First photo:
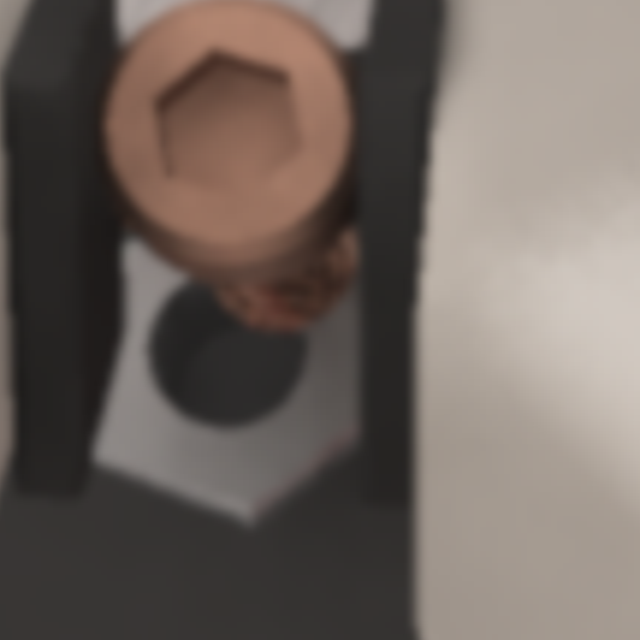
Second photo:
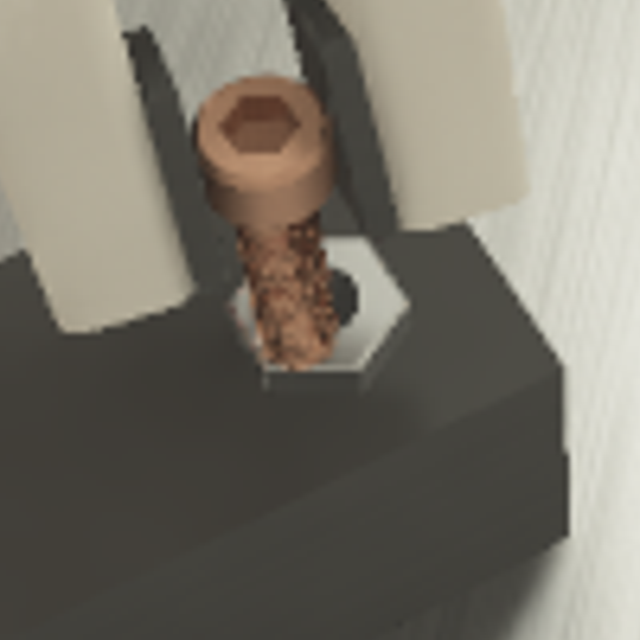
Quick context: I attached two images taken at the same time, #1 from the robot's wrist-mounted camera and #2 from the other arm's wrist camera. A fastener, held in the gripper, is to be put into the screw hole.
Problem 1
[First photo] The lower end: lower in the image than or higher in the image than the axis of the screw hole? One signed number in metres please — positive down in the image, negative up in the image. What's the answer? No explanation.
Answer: -0.0034

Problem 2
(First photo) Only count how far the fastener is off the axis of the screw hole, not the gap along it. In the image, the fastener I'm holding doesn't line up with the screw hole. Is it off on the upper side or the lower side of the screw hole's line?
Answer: upper

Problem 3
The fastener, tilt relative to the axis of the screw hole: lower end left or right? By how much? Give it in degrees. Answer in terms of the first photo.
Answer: right, 0.6 deg
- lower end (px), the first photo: (283, 259)
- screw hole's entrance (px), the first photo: (226, 348)
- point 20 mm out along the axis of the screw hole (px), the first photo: (183, 261)
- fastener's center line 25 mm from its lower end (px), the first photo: (230, 128)
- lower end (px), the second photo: (298, 338)
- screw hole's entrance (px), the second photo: (316, 300)
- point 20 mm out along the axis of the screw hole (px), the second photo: (286, 140)
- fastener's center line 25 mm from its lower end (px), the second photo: (261, 132)
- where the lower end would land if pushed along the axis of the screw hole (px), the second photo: (300, 346)
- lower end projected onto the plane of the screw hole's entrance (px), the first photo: (285, 264)

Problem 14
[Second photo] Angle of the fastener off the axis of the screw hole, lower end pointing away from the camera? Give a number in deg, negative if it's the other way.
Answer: -0.1
